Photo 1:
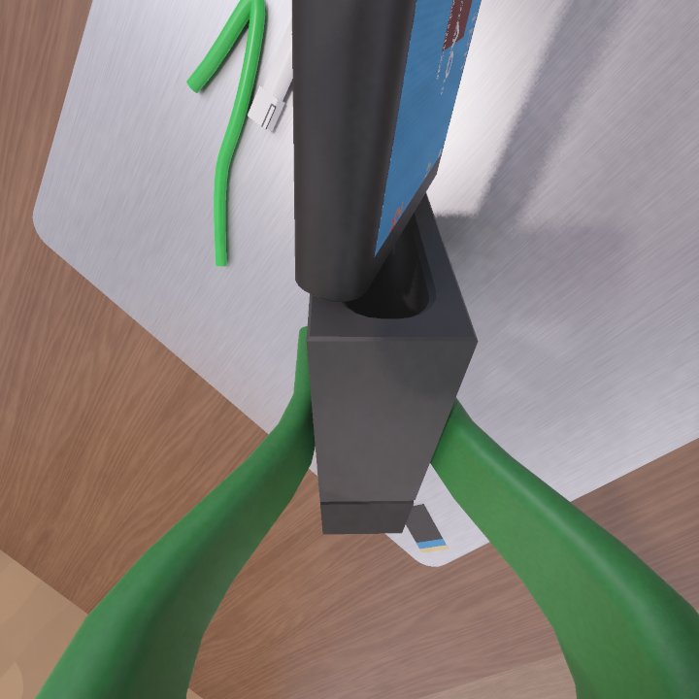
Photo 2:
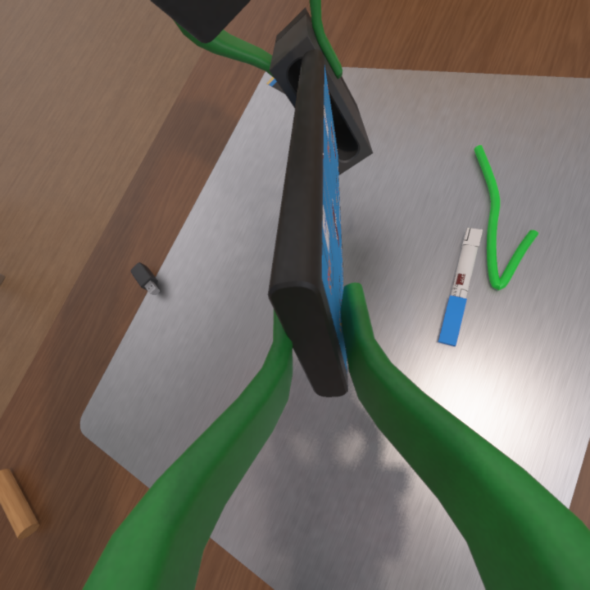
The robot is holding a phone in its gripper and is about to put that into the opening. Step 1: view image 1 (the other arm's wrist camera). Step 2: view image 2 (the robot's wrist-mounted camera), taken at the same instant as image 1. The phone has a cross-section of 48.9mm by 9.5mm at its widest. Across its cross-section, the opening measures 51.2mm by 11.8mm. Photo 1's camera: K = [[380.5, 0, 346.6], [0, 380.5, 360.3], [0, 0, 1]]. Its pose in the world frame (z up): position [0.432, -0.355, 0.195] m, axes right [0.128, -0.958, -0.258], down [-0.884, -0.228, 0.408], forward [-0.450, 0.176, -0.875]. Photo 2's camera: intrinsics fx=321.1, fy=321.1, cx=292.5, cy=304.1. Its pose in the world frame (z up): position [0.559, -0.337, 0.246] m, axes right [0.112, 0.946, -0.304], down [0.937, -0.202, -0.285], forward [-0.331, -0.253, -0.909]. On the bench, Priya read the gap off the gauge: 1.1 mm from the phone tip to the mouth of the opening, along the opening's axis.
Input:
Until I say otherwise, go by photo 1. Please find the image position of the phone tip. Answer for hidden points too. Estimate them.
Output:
(380, 216)
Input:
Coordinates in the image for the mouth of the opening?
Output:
(375, 214)
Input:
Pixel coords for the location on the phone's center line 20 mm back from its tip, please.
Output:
(405, 63)
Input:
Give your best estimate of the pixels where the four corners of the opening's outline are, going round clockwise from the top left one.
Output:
(339, 155), (394, 155), (436, 314), (342, 314)
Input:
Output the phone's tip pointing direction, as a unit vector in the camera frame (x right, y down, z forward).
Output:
[-0.09, 0.67, 0.74]
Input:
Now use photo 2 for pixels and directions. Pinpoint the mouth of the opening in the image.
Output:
(325, 115)
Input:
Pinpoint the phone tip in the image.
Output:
(321, 112)
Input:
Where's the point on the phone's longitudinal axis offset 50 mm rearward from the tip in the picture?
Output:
(320, 167)
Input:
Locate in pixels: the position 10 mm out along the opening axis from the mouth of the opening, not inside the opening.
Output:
(327, 123)
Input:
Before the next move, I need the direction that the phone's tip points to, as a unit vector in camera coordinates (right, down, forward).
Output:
[0.06, -0.79, 0.61]
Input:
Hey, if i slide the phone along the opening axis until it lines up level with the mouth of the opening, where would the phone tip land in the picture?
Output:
(321, 111)
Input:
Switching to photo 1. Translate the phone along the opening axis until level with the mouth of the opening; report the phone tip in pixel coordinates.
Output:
(380, 222)
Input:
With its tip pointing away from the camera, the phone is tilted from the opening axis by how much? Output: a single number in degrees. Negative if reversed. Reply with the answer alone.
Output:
-1
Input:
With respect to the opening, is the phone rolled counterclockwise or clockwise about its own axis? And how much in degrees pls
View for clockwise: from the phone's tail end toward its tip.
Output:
Clockwise, 23°
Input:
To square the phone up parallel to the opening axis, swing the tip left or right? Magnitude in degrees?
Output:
Right, 4°
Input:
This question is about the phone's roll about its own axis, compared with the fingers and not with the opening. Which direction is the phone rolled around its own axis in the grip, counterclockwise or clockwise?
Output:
Counterclockwise
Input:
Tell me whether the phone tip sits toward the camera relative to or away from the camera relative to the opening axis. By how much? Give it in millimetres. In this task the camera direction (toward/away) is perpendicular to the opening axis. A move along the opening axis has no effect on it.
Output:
Toward, 3 mm
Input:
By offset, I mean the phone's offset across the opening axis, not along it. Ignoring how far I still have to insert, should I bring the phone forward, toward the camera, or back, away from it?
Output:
I should bring it back.
